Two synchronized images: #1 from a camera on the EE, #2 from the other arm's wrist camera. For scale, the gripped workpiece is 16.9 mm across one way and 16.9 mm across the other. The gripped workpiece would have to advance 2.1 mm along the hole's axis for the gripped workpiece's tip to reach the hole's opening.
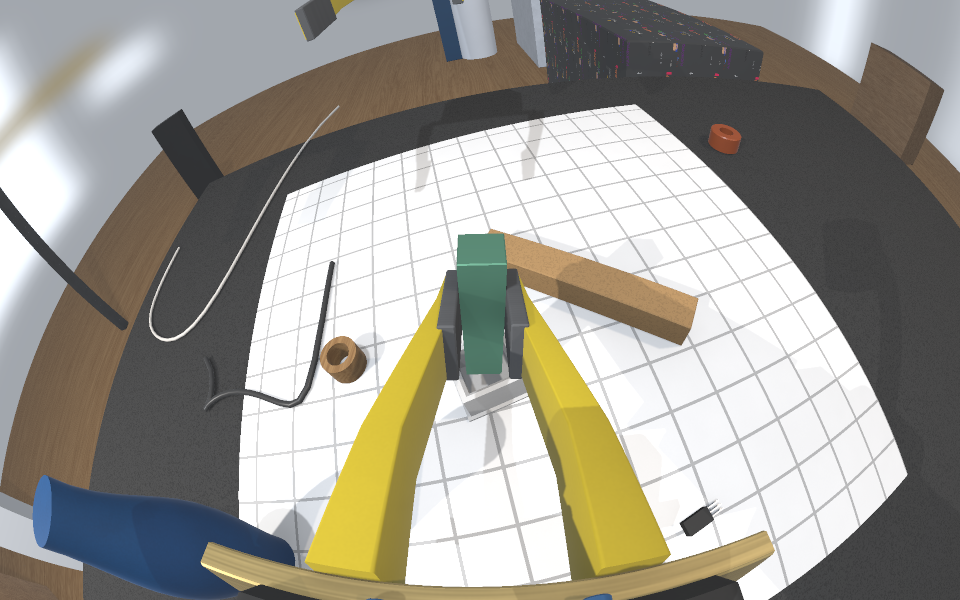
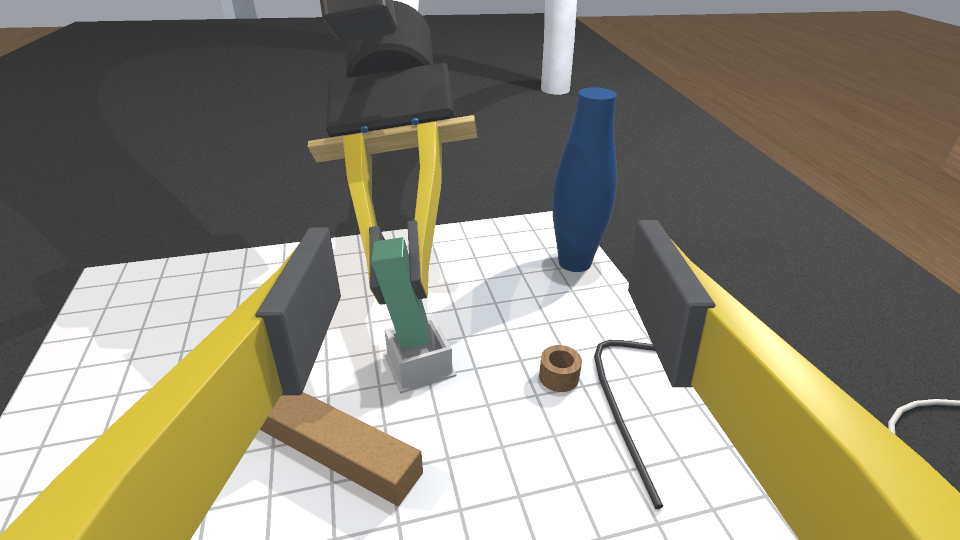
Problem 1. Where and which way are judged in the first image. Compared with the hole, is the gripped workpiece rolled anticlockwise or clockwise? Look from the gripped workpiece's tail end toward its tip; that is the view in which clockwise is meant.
clockwise
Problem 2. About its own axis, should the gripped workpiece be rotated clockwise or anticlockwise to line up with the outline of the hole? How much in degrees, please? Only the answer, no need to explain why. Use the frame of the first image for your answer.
anticlockwise, 20 deg
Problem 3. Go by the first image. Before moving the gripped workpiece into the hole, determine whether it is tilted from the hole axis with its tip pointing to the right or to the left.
left
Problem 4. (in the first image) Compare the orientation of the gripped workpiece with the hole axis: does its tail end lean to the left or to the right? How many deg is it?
right, 10 deg
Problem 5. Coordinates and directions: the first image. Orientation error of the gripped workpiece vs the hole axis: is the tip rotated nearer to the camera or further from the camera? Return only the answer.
nearer
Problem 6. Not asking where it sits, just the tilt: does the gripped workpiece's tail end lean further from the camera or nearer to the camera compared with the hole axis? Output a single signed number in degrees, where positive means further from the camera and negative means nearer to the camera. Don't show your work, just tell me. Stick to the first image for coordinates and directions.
+3
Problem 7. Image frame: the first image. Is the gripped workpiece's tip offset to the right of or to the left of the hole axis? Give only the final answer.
right
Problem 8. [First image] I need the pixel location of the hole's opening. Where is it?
(482, 362)
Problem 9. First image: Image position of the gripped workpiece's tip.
(483, 359)
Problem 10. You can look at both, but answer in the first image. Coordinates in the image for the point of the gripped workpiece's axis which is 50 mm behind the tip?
(482, 290)
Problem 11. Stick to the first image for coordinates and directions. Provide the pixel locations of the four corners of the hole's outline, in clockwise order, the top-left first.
(452, 352), (495, 333), (514, 372), (468, 392)
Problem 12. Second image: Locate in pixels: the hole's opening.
(417, 338)
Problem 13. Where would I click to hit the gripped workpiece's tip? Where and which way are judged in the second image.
(415, 336)
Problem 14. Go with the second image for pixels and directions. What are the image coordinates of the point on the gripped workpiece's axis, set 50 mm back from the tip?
(397, 277)
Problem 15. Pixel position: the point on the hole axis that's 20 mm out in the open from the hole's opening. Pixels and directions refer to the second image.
(415, 314)
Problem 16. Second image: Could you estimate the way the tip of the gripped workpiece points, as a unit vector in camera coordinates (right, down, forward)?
[0.13, 0.74, 0.66]
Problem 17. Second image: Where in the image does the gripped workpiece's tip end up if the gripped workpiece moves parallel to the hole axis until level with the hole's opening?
(415, 339)
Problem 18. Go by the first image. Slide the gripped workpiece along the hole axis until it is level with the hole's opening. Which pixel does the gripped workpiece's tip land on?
(484, 361)
